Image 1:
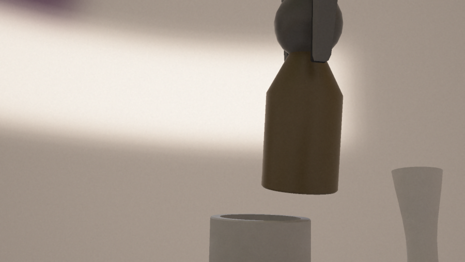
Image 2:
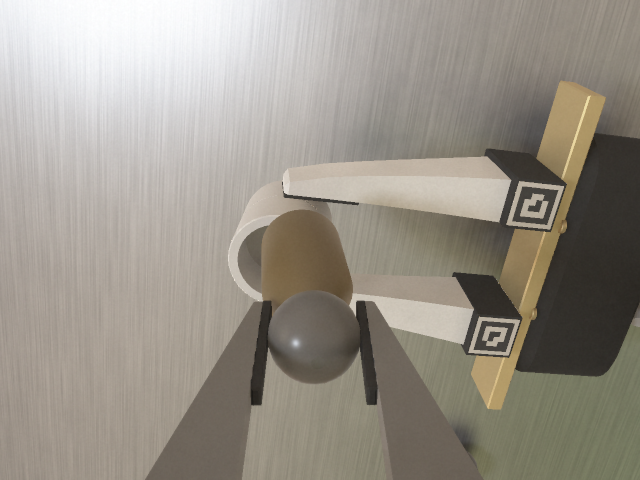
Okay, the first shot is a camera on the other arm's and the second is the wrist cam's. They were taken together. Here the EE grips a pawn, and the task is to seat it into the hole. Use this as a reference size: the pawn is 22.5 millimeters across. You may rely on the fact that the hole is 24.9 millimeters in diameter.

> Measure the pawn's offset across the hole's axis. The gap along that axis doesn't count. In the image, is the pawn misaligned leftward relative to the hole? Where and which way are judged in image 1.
No
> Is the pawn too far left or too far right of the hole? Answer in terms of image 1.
right
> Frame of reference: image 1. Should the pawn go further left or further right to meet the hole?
left
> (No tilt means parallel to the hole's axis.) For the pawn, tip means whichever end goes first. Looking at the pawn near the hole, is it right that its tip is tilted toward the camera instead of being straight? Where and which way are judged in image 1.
No
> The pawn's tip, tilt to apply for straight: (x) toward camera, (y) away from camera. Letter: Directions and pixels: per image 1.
x
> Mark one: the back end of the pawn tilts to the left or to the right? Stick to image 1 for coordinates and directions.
right
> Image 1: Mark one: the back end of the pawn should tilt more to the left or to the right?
left
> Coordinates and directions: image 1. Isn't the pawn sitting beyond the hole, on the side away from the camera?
No
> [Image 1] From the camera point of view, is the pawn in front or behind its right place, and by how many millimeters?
In front, 4.9 mm
